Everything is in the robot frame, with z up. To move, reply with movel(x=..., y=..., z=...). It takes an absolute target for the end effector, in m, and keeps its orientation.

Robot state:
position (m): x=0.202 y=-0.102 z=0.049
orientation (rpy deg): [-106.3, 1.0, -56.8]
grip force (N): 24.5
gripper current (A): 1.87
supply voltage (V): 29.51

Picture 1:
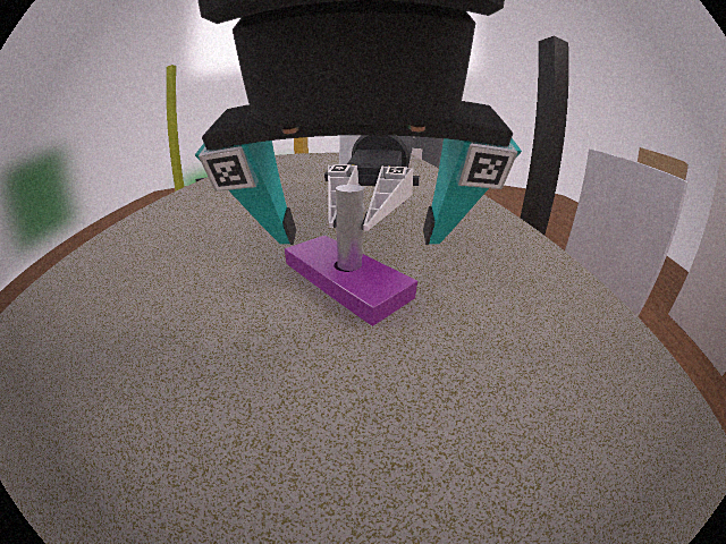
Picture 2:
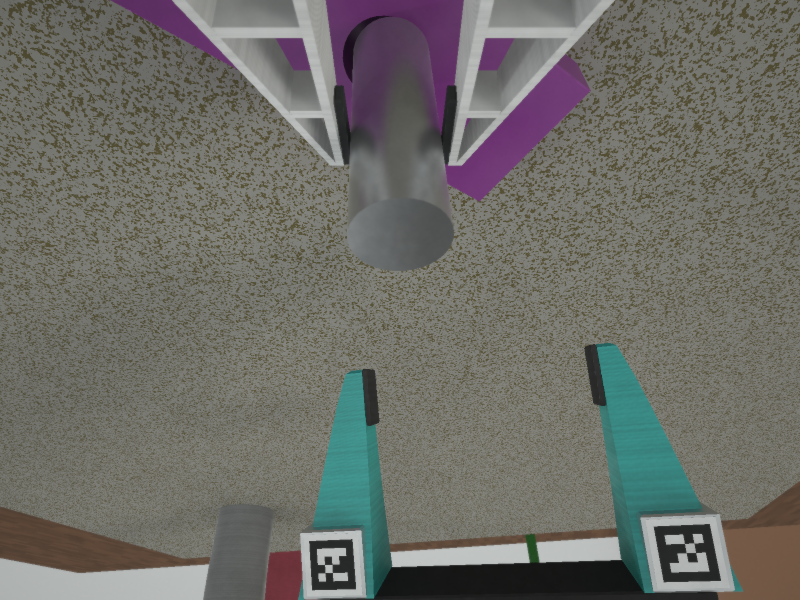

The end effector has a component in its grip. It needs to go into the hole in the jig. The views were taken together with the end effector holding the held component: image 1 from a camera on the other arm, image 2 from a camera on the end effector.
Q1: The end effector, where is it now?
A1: x=0.202 y=-0.102 z=0.049
